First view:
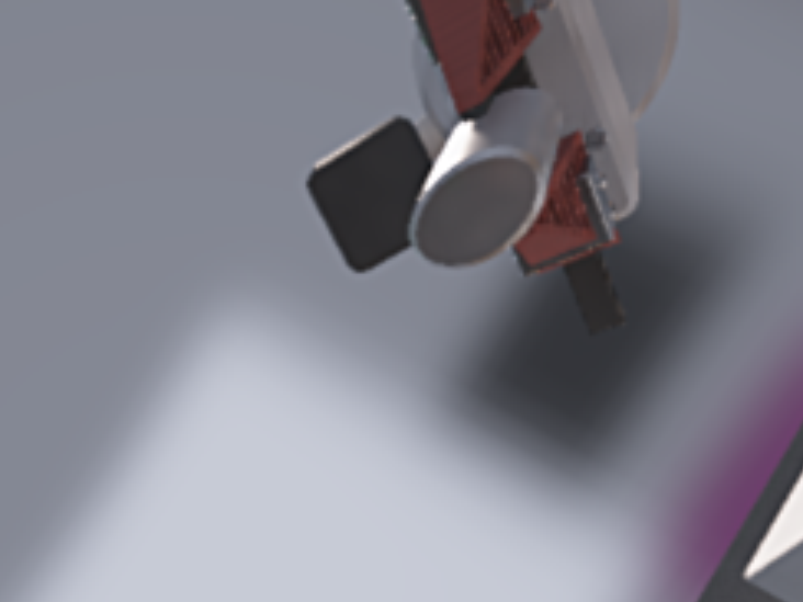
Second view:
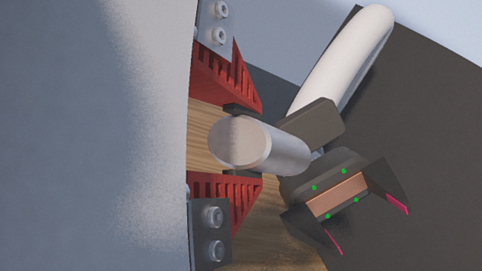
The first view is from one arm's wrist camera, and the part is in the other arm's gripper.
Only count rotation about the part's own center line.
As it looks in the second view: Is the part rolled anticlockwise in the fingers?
no
